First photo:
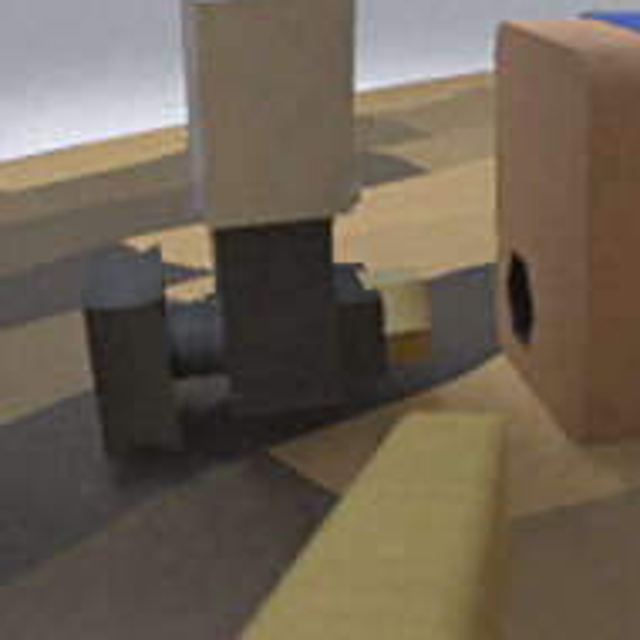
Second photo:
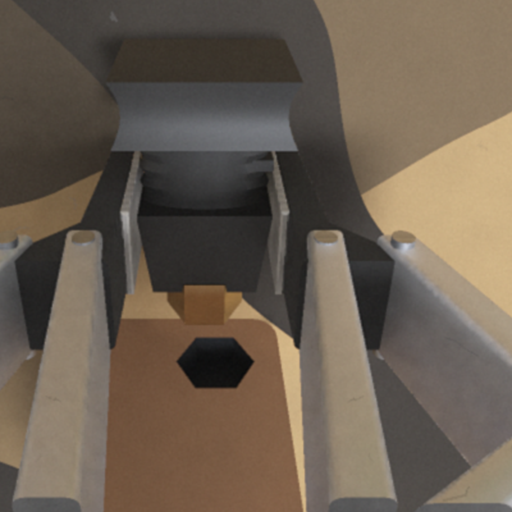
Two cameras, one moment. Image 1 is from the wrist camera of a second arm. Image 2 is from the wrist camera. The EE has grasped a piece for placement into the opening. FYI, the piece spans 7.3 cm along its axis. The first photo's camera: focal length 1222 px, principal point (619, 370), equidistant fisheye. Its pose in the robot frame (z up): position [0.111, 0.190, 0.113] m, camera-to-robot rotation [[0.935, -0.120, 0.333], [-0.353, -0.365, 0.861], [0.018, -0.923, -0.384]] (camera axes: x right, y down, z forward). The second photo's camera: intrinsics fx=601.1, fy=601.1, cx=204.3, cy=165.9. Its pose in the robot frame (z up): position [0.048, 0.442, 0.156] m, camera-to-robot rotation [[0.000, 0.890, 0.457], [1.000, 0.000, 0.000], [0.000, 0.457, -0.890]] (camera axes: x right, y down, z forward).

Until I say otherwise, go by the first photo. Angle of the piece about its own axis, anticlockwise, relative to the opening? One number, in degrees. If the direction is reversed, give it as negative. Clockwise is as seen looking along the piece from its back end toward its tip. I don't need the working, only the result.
0
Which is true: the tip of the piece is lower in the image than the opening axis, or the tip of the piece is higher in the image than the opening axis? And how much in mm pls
0.3 mm lower
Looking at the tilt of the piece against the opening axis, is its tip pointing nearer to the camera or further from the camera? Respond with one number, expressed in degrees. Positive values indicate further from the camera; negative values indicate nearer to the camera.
0
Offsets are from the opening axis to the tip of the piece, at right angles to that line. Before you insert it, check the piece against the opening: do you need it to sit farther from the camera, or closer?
Farther
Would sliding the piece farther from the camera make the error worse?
No
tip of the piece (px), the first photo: (423, 311)
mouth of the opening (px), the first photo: (519, 299)
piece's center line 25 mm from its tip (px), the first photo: (312, 324)
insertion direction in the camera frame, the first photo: [0.94, -0.12, 0.33]
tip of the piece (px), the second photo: (204, 303)
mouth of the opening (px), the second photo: (215, 361)
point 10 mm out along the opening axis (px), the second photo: (215, 336)
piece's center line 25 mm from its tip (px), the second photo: (204, 230)
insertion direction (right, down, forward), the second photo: [0.00, 0.89, 0.46]
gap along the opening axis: 23.2 mm
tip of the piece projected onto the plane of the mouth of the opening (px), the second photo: (204, 363)
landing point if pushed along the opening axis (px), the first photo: (523, 300)
